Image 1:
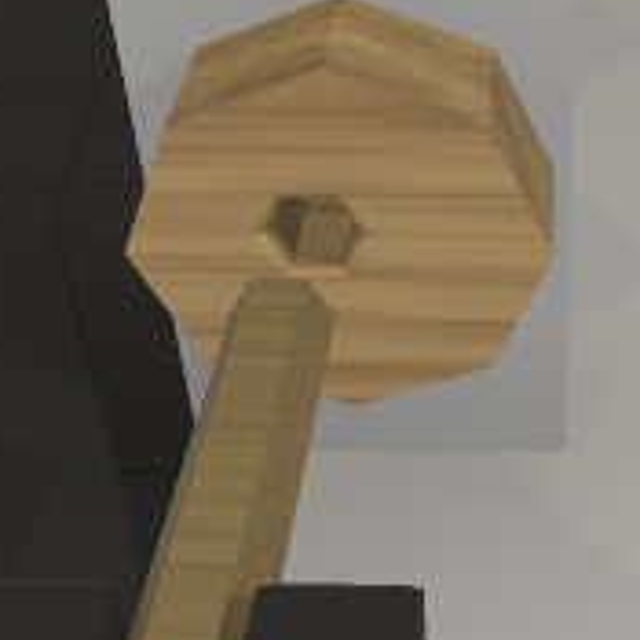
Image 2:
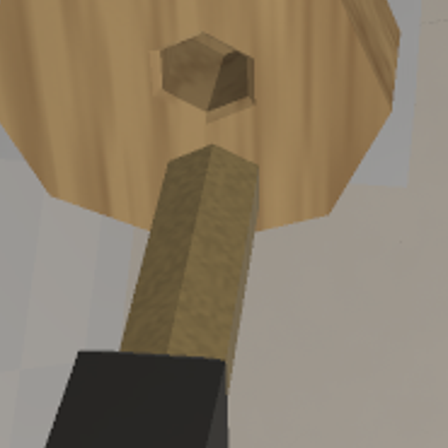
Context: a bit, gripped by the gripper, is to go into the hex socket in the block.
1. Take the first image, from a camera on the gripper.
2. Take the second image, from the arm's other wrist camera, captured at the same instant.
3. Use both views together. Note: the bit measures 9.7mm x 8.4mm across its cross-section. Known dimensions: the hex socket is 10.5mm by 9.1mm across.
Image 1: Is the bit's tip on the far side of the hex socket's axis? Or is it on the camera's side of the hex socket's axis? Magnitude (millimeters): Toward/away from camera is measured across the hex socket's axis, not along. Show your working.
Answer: Image 1: leading end at (284, 310), hex socket at (312, 237)
Image 2: leading end at (215, 178), hex socket at (203, 78)
Let g be the gap along the axis, d the offset away from image 1's camera, and s the offset to the right in image 1
s ≈ -1.1 mm
In image 1 it looks 7.0 mm out along the axis: 0.64 g + 0.77 d = 7.0
In image 2 it looks 4.0 mm across the axis (right is positive): -1.0 d + 0.01 s = 4.0
Solving: g = 15.8 mm, d = -4.0 mm
Final answer: Camera's side, 4.0 mm
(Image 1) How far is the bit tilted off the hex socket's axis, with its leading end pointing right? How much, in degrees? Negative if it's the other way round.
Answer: 1
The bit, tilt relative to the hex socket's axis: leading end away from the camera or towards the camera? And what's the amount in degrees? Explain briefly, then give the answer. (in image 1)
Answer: Leading end at (284, 310)
30 mm back along its center line: (216, 572)
If it were straight, that would be at (219, 583)
The difference has a component of 10.3 px towards the camera
At about 8.51 px/mm, that's 10.3 / 8.51 = 1.2 mm
Its back end leans asin(1.2 / 30) = 2° that way, so its leading end points away from the camera
Final answer: Away, 2 degrees
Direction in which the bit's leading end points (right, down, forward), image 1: [0.00, -0.55, 0.84]
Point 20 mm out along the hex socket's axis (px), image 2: (162, 205)
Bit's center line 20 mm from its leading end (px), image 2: (182, 336)
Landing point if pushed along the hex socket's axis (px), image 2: (242, 81)
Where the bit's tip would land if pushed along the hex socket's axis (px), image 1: (309, 206)
